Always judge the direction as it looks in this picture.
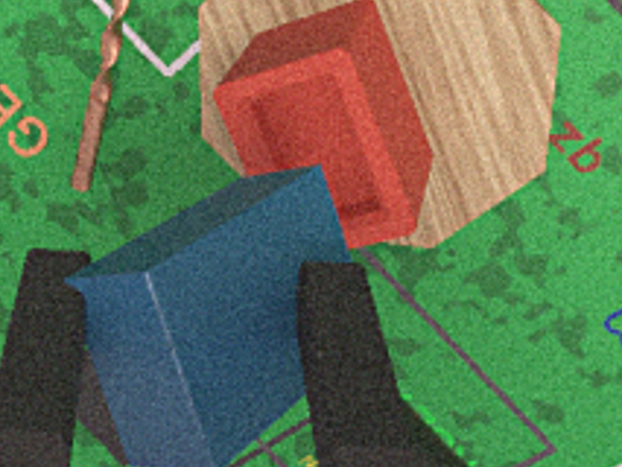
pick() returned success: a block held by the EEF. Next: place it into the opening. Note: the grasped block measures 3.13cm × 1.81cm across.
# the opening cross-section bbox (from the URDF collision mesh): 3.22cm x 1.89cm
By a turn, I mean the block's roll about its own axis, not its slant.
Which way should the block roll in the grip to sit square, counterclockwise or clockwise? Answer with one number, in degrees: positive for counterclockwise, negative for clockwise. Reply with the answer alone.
-27
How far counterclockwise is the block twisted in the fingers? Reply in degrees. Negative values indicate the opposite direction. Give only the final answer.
27
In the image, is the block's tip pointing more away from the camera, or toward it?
Away
